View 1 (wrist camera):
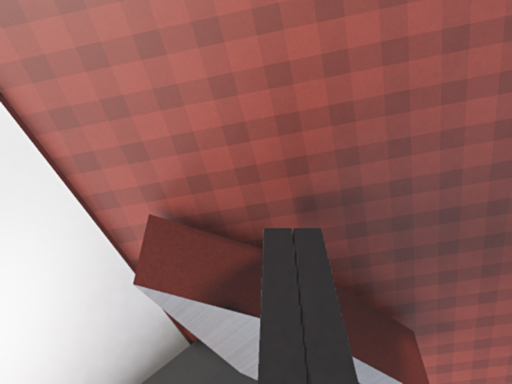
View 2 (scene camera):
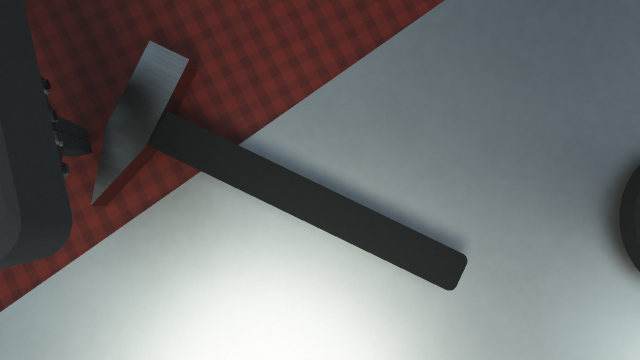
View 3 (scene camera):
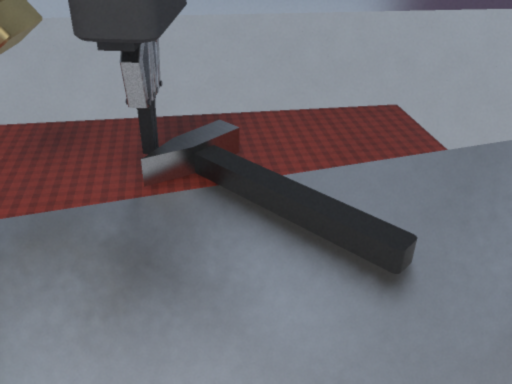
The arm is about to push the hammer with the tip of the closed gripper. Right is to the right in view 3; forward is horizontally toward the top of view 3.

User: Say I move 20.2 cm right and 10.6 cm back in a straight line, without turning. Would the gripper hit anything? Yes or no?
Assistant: Yes
